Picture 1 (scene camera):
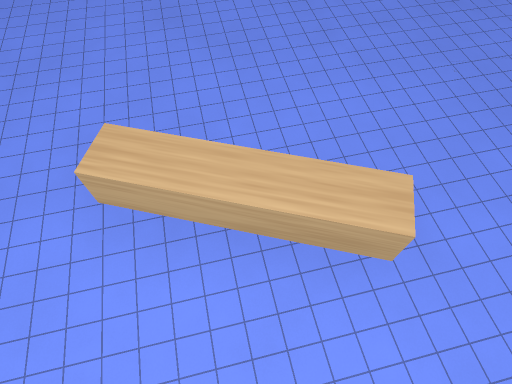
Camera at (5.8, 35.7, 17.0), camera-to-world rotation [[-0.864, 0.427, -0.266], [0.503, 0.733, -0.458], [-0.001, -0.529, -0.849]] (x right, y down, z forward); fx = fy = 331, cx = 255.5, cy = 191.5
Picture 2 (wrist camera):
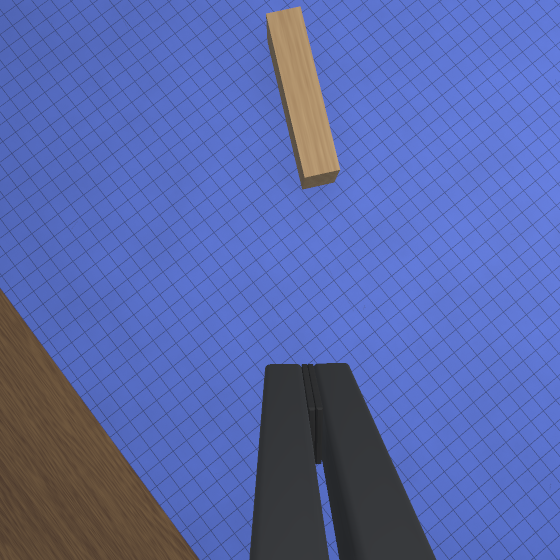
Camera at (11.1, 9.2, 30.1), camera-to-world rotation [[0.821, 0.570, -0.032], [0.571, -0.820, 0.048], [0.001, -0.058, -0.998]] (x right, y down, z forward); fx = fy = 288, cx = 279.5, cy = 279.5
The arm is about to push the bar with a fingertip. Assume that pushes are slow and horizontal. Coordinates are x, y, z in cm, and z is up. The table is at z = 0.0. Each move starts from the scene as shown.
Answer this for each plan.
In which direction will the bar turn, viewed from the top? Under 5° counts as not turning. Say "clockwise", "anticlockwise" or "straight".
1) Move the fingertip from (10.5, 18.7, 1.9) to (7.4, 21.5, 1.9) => straight
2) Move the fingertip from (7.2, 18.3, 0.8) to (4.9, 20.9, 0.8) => straight
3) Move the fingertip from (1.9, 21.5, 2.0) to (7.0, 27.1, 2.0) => anticlockwise
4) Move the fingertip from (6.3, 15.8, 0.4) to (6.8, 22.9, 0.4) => anticlockwise
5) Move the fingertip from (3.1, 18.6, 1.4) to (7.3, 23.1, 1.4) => anticlockwise
